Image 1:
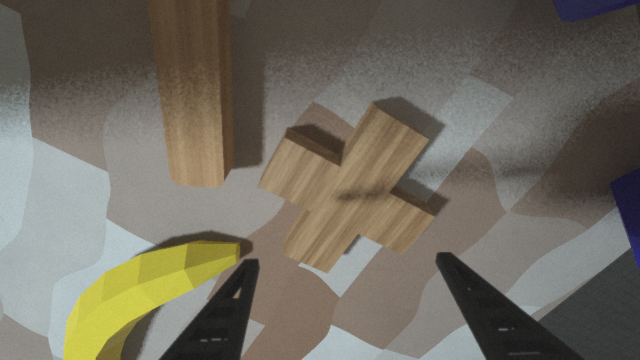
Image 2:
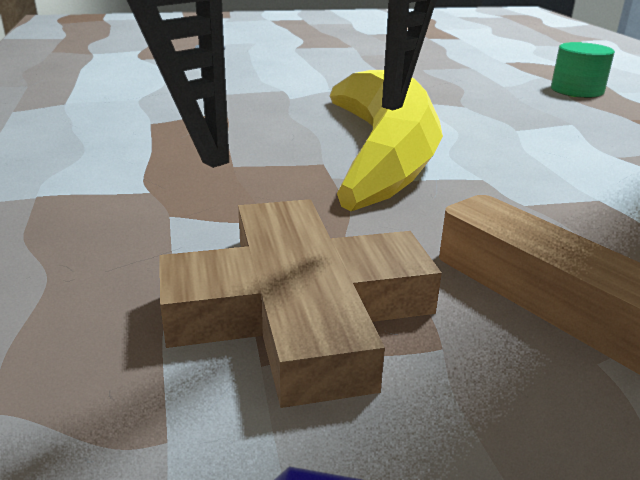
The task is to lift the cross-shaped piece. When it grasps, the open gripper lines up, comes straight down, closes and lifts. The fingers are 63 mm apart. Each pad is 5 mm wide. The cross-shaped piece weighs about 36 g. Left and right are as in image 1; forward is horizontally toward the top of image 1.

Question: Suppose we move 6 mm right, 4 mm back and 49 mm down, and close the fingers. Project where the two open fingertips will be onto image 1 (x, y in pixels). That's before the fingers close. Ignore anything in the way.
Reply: (286, 202) and (410, 198)

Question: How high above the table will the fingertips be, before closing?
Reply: 8 mm

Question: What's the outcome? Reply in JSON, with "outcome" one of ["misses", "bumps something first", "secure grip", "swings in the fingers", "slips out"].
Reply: {"outcome": "bumps something first"}
